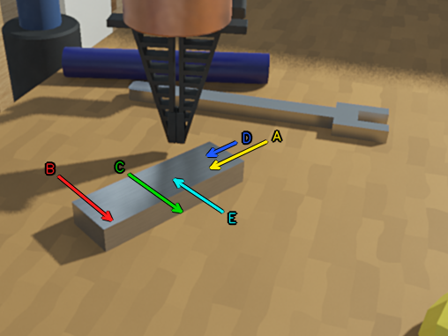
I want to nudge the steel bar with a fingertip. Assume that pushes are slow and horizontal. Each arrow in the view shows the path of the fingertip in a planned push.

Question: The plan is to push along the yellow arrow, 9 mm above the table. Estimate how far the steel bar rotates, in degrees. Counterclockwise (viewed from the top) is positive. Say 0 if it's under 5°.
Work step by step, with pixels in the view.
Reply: The push goes from [266, 141] to [211, 167].
In the view, it goes mostly left.
The center of mass is at [163, 191].
The push's line passes through the center of mass.
Pushing left, through the center of mass, slides it with almost no turn.
Answer: 0
